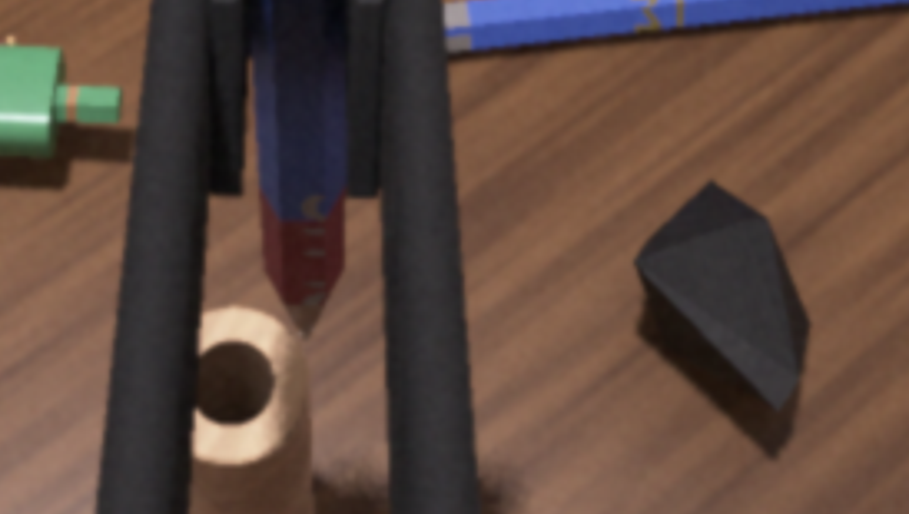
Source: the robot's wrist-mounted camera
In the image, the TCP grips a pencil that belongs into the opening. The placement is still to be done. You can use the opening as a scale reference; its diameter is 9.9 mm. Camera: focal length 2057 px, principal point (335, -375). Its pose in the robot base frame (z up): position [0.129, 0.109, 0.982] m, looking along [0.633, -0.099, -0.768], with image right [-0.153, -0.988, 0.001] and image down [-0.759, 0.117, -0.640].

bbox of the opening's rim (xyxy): [188, 339, 274, 426]
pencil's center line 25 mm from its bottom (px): (303, 244)
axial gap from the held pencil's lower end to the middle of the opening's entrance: 11.1 mm
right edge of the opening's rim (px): (275, 378)
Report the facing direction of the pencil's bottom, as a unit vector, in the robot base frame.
[0.00, 0.00, -1.00]
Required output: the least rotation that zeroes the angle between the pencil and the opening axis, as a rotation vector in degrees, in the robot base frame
[0, 0, 0]
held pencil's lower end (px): (305, 337)
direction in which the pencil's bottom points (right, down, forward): [0.00, 0.64, 0.77]
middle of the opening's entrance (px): (231, 382)
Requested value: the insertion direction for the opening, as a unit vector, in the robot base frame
[0.00, 0.00, -1.00]
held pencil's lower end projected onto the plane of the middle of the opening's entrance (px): (306, 373)
